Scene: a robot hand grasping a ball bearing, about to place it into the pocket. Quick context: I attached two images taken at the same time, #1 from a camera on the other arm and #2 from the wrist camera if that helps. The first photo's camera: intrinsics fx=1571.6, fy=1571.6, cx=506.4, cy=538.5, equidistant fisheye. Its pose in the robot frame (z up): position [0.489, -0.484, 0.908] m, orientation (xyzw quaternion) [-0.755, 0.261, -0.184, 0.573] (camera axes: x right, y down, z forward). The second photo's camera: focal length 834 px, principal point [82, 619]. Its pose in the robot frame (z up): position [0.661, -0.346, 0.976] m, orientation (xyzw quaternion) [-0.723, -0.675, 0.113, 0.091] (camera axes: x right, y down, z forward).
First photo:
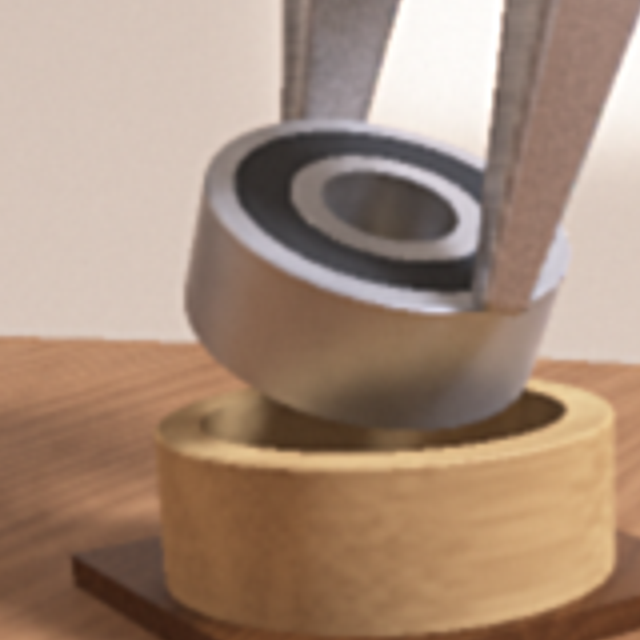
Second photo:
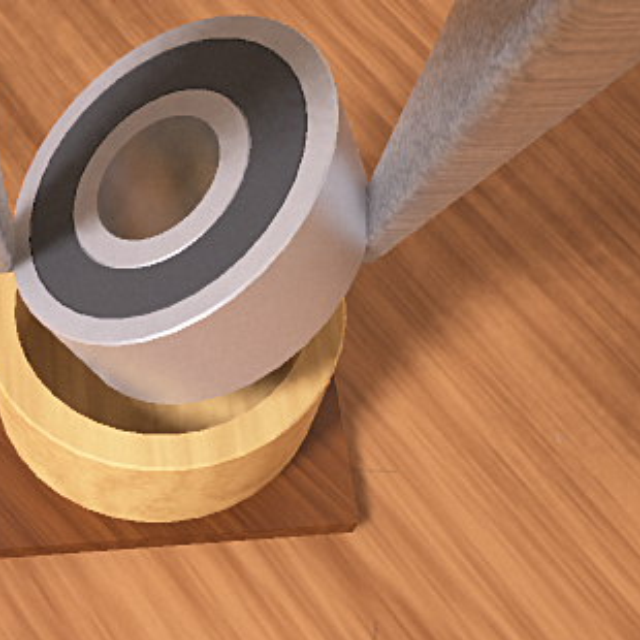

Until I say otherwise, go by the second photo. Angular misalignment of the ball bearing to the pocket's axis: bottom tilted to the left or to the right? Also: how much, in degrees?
Right, 28.0°
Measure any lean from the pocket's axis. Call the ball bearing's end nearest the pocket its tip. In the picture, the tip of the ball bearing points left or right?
right
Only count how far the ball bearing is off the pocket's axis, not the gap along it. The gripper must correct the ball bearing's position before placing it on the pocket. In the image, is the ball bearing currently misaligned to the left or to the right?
To the right
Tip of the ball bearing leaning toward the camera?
No
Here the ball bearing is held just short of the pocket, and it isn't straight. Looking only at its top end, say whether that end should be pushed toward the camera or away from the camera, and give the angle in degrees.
Away from the camera, 5.4°
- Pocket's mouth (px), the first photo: [383, 412]
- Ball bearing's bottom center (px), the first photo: [360, 319]
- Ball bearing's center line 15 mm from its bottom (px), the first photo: [389, 210]
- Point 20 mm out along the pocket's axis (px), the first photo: [377, 239]
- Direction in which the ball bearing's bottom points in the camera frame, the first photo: [-0.26, 0.74, 0.61]
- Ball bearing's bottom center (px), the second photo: [207, 256]
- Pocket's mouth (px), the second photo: [160, 303]
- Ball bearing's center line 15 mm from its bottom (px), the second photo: [158, 181]
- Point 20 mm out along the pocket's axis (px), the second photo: [169, 197]
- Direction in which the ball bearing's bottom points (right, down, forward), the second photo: [0.51, 0.22, 0.83]
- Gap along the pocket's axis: 10.2 mm
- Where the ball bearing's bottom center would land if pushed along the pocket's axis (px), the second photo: [200, 305]
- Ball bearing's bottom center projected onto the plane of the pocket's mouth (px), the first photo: [363, 404]
